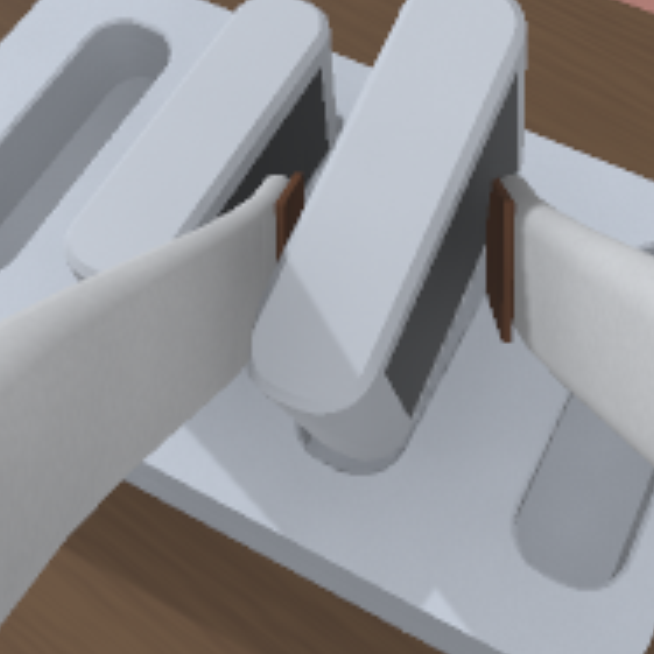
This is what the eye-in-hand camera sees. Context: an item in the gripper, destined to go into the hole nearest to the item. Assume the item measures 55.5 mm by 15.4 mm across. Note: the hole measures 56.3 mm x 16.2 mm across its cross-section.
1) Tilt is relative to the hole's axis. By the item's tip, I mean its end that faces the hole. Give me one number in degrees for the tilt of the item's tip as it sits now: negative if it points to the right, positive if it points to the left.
-5.2°

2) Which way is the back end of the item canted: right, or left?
It's canted left.

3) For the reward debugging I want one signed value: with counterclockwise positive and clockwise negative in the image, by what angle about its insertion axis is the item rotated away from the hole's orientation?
2.6°

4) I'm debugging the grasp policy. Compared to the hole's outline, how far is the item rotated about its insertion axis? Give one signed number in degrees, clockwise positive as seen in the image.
-2.6°

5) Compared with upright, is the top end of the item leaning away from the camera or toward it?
toward

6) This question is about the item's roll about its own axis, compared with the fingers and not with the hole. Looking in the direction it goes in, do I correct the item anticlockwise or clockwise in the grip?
anticlockwise

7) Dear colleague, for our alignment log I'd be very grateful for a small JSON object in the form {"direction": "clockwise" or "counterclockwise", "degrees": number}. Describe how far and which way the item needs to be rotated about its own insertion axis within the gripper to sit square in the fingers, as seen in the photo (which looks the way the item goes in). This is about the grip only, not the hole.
{"direction": "counterclockwise", "degrees": 23.8}

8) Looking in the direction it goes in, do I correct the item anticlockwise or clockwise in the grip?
anticlockwise
